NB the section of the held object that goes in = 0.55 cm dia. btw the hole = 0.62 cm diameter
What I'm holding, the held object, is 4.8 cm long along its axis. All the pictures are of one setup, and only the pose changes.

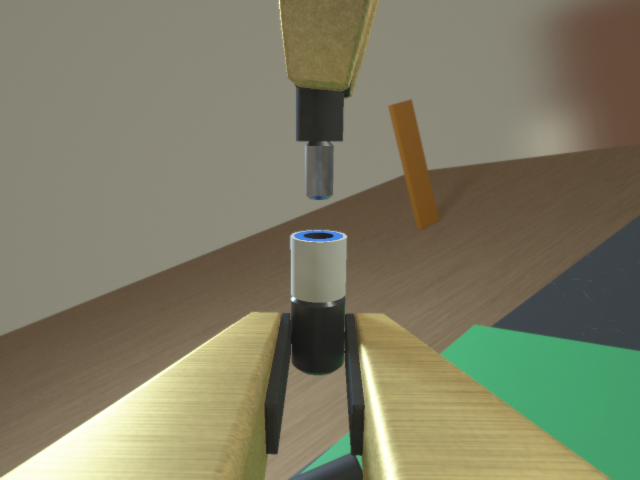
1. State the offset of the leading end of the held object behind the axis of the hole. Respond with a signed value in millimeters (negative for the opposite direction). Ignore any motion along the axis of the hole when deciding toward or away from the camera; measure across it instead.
0

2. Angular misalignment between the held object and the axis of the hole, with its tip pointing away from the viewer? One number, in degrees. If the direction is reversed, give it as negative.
0

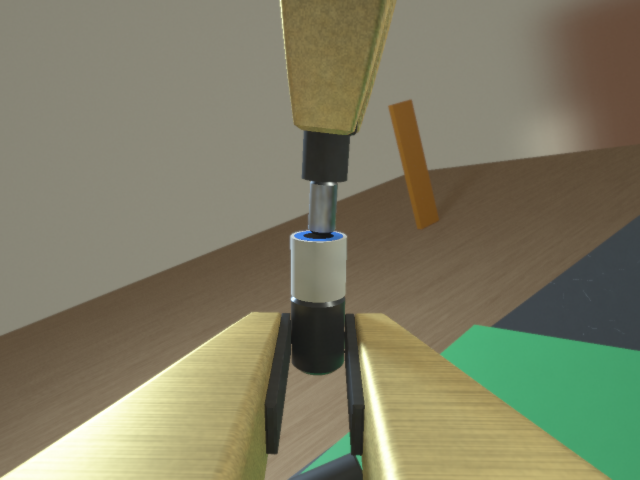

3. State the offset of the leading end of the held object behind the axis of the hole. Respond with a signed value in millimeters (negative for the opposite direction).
2

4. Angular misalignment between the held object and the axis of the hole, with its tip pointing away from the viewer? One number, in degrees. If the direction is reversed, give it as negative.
3
